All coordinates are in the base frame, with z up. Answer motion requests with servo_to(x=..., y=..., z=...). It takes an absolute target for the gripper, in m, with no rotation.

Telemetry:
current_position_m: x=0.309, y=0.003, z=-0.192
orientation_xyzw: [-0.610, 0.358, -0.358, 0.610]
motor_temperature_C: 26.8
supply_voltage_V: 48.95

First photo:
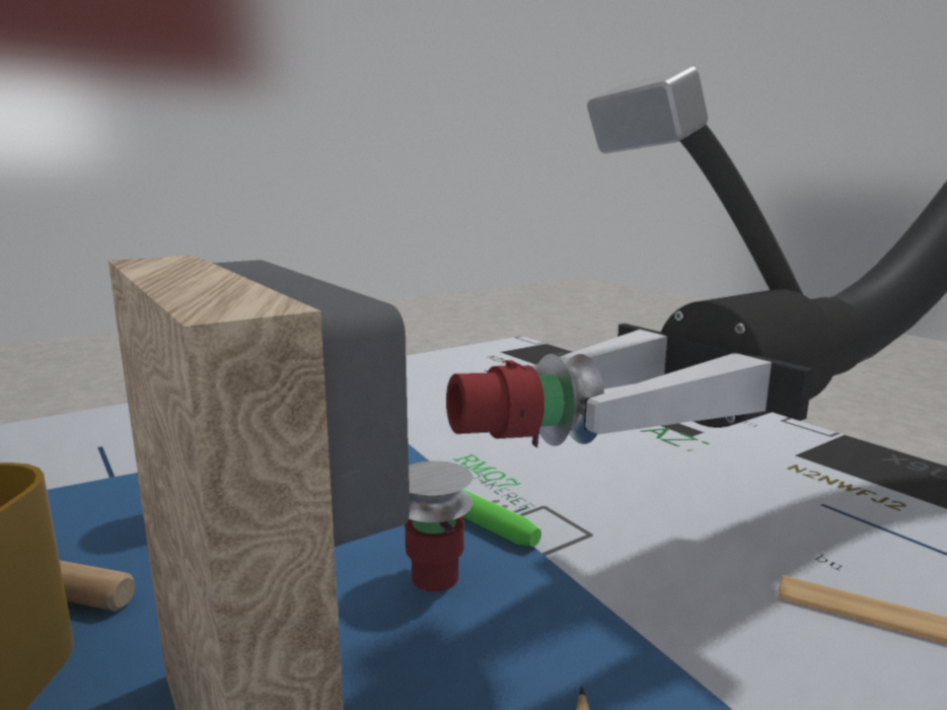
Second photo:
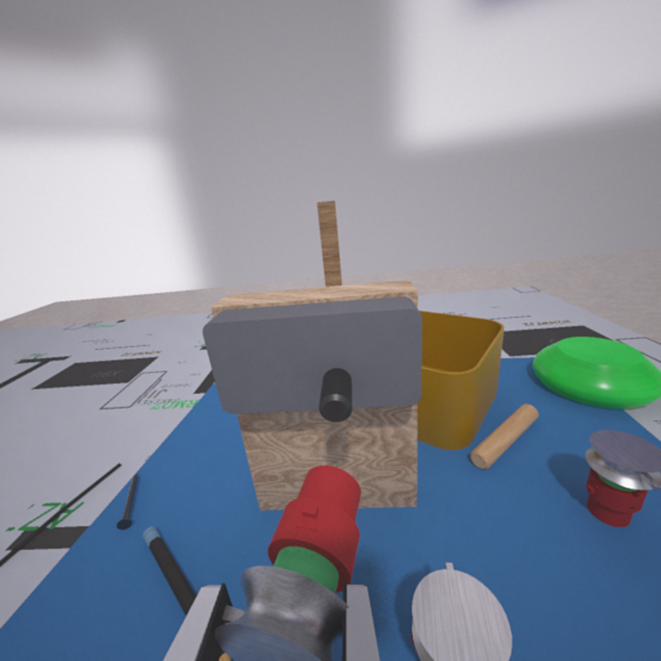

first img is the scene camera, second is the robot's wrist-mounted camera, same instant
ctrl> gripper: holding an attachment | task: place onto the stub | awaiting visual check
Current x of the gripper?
0.309
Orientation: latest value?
[-0.610, 0.358, -0.358, 0.610]
